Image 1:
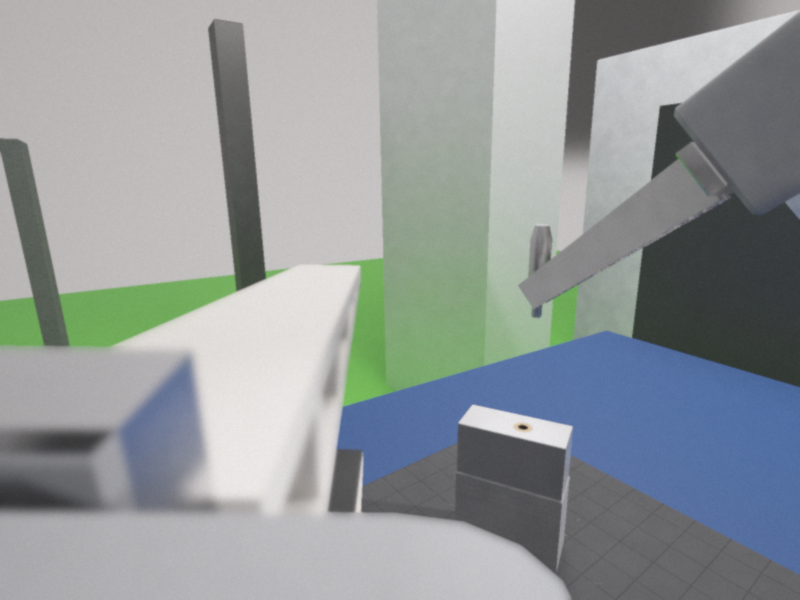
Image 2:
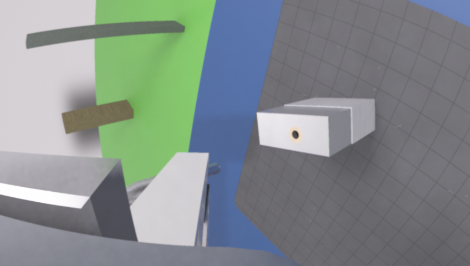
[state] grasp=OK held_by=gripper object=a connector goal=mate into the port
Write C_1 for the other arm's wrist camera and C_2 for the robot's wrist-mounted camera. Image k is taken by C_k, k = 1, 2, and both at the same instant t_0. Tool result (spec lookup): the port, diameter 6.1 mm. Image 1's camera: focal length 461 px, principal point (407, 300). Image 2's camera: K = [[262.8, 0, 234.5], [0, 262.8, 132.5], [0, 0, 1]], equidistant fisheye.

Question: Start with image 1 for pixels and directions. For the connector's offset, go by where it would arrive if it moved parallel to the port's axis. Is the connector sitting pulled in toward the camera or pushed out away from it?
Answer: Pulled in toward the camera, 1.2 mm.
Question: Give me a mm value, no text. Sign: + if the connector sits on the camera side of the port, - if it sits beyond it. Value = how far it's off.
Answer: 1.2
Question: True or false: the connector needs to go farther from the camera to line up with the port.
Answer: True
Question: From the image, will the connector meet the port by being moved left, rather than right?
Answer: Yes
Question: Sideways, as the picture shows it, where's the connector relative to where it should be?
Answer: Too far right
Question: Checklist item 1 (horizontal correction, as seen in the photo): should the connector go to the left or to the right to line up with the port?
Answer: Left
